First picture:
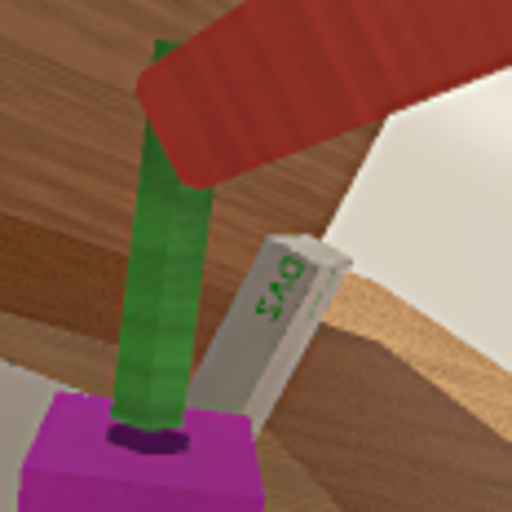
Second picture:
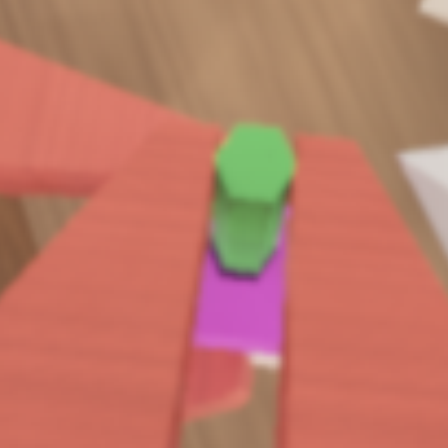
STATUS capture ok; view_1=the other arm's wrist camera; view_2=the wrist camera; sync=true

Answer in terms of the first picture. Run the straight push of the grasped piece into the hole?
Yes. It's lined up and straight, so slide it straight in.
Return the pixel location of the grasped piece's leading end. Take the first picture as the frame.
(146, 416)
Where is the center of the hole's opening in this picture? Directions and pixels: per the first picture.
(148, 438)
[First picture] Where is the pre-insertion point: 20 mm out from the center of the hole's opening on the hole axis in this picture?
(177, 211)
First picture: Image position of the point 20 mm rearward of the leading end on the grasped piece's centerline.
(175, 188)
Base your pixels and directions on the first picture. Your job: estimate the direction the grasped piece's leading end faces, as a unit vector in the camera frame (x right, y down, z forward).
[-0.12, 0.98, 0.19]
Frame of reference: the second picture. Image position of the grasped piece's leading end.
(244, 240)
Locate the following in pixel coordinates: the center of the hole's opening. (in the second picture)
(241, 246)
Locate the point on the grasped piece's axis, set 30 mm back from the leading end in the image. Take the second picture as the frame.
(254, 167)
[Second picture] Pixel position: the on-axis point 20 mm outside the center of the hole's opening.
(245, 204)
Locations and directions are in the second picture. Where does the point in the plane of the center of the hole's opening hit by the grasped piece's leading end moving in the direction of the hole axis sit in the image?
(244, 243)
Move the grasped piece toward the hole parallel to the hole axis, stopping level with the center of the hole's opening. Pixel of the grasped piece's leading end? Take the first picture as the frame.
(144, 436)
